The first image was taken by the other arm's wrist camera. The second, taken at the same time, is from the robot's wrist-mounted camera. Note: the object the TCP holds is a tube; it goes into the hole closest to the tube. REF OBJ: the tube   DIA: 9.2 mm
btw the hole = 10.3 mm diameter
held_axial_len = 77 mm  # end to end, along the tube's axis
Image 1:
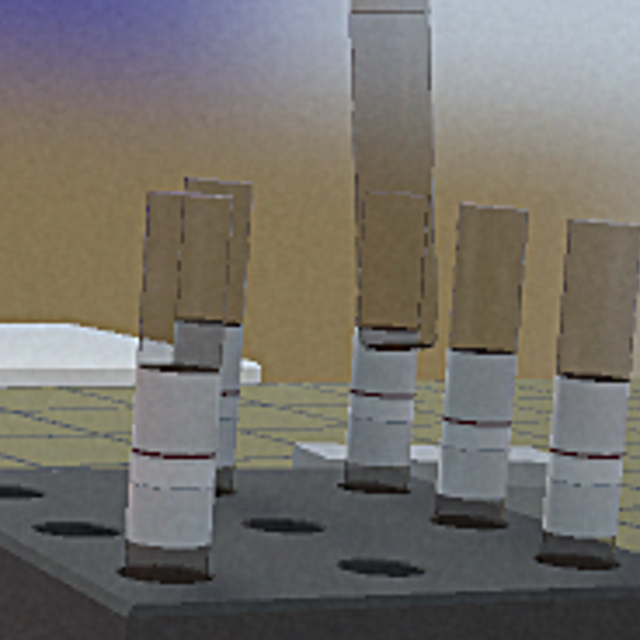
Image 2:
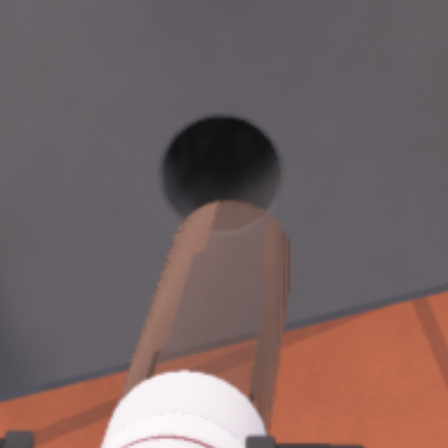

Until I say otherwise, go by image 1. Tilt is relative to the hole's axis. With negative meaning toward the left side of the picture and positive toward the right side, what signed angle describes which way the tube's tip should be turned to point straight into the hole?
-6°

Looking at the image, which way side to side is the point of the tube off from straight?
Right

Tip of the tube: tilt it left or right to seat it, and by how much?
Left by 6°
